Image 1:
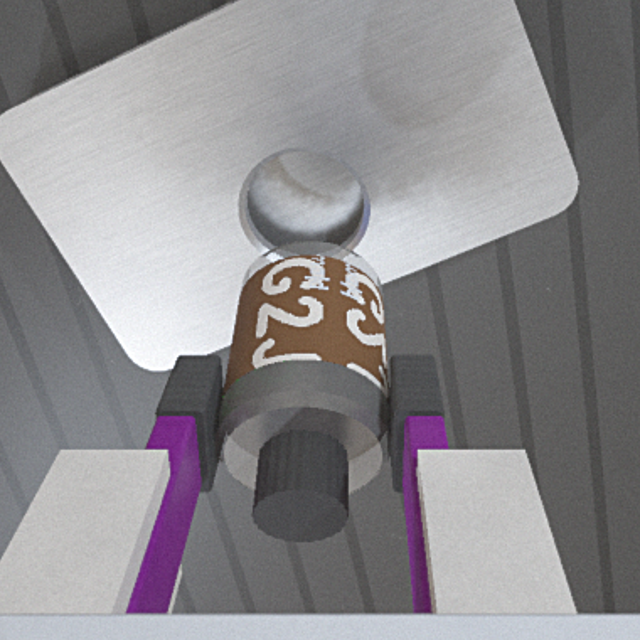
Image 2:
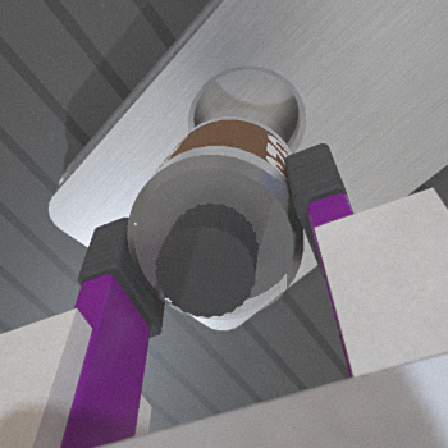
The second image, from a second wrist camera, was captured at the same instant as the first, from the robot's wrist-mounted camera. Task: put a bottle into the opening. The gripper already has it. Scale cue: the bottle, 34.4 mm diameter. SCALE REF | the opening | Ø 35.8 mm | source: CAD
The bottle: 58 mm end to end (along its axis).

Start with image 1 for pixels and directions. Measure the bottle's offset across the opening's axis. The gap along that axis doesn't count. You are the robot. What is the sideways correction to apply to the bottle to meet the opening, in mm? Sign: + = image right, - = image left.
-5.1 mm

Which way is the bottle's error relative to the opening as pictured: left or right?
Right

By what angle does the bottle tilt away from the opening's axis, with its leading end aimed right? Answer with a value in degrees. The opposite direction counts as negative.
-3

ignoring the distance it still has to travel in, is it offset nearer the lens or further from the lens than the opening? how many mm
further from the lens, 3.4 mm

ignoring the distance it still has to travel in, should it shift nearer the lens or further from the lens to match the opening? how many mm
nearer the lens, 3.4 mm

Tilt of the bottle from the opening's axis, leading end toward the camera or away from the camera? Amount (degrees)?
toward, 14°

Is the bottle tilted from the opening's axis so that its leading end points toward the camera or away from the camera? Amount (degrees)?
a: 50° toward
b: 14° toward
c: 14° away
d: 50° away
b

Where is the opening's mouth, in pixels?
[304, 210]

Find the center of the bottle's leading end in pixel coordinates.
[312, 289]

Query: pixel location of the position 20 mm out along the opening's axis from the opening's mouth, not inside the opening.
[299, 238]

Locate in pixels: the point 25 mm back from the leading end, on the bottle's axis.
[308, 370]

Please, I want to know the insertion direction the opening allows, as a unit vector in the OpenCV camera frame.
[0.00, -0.35, 0.94]

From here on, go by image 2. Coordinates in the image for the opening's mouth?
[246, 124]

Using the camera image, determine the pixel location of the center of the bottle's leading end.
[232, 179]

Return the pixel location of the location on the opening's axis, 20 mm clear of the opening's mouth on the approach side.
[250, 151]

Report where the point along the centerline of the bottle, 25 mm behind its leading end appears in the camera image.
[223, 209]

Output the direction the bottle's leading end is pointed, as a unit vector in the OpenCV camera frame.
[0.11, -0.36, 0.93]

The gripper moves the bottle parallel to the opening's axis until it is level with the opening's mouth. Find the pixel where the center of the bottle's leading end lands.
[229, 119]

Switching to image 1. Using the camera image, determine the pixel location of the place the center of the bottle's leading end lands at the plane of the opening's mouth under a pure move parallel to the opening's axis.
[319, 223]

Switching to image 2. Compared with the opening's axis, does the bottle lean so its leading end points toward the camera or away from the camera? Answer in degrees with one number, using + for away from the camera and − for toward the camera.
+14

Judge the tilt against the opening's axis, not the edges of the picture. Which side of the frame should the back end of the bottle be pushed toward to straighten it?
Right

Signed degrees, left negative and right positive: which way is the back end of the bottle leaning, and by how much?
-5°
